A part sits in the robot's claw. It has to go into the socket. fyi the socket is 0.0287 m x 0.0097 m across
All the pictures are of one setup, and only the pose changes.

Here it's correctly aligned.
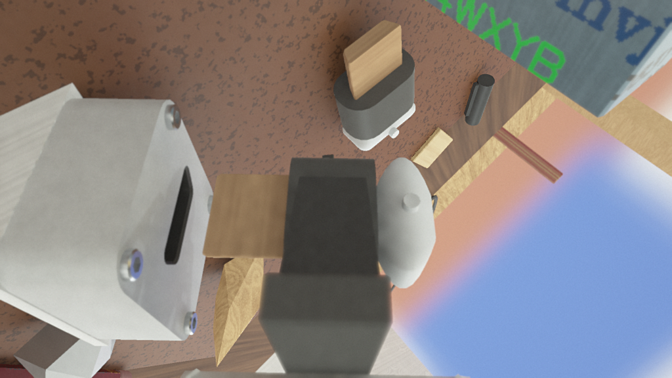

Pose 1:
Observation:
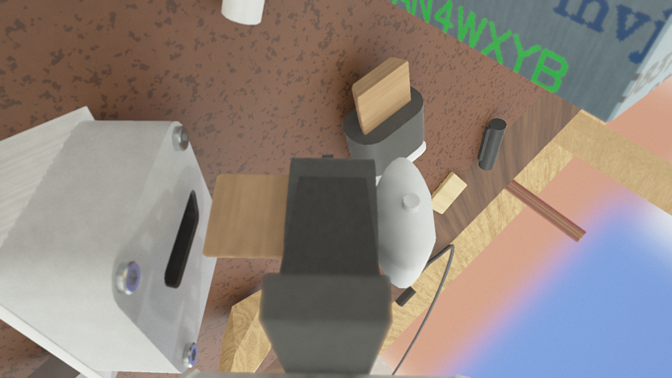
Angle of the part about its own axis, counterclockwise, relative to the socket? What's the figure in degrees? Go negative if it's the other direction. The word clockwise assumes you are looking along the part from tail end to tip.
8
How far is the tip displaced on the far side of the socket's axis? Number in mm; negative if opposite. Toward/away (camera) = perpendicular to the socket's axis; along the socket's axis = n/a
1
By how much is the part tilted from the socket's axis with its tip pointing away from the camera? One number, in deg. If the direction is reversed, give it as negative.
-2
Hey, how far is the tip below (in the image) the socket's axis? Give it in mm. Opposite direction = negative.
-7
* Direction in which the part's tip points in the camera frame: [-1.00, -0.02, 0.01]

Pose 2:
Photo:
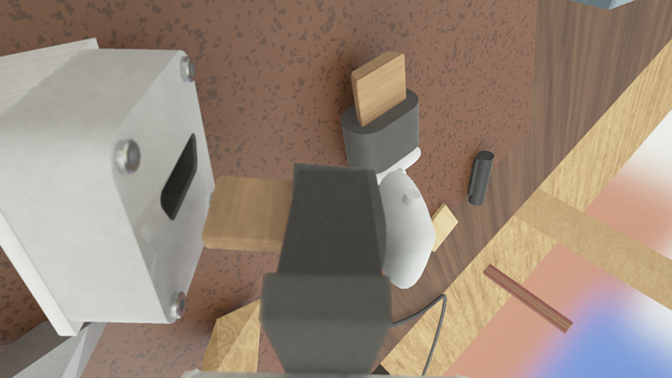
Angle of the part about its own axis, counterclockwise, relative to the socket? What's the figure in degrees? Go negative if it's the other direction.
-1
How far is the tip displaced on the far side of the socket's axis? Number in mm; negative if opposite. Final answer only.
4
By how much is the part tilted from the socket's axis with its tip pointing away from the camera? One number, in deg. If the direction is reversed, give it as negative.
-7
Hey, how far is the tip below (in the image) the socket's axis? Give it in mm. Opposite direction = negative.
9
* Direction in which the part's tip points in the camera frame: [-0.99, -0.08, -0.12]

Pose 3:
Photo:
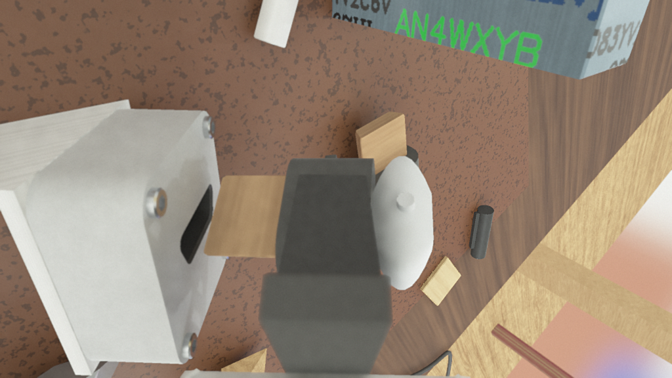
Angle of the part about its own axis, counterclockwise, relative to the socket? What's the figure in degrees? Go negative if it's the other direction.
27
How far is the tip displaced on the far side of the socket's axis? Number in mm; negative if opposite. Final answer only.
3
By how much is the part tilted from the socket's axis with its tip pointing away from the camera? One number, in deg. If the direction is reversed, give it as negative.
7
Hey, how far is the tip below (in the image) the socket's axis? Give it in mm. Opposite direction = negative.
-2
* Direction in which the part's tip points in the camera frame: [-0.99, -0.01, 0.14]

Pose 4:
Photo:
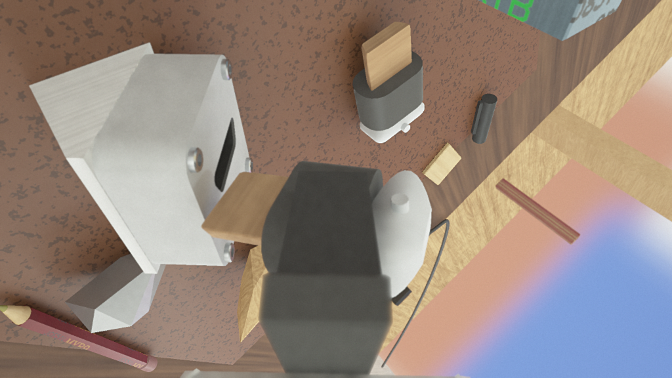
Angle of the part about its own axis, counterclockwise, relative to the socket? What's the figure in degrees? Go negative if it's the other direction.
-8
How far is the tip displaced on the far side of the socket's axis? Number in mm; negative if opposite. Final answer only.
-14
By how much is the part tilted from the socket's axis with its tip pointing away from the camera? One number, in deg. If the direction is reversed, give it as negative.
15
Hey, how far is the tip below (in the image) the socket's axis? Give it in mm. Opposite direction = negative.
16
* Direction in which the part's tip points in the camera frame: [-0.95, -0.12, 0.30]

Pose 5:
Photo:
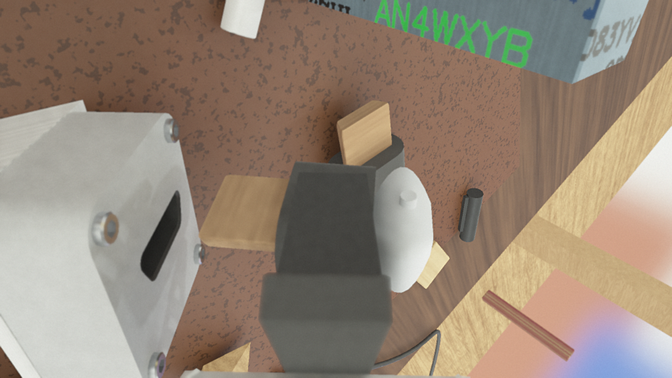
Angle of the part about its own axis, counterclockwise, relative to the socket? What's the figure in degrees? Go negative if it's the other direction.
7
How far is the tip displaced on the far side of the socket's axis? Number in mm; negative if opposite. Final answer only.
9
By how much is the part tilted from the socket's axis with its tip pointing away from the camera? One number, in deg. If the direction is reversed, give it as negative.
4
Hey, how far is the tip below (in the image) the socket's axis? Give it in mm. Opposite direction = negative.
-7
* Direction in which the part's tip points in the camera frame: [-0.99, -0.07, 0.09]

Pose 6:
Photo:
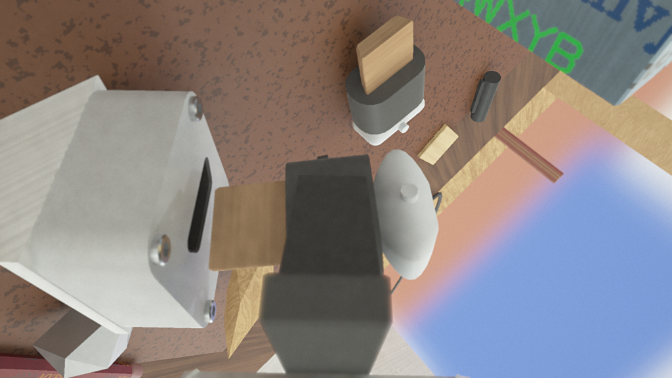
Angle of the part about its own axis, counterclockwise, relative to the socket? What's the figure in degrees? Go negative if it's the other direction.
0
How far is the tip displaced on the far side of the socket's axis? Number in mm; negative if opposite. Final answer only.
-2
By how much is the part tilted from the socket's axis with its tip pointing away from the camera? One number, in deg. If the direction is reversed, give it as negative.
2
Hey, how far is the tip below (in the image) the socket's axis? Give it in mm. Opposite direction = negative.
7
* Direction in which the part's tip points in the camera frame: [-0.99, 0.10, 0.02]

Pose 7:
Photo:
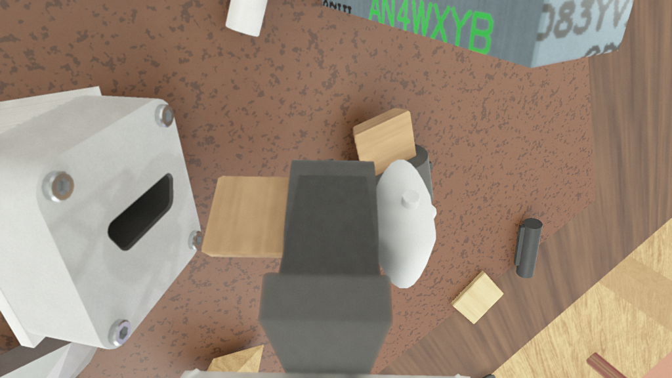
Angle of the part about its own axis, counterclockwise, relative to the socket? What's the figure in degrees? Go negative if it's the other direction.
20
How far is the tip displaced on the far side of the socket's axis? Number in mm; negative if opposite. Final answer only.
3
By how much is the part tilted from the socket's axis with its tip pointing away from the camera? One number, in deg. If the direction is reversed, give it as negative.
-12
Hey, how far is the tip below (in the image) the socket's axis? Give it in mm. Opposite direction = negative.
-1
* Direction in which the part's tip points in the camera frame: [-1.00, -0.02, 0.01]
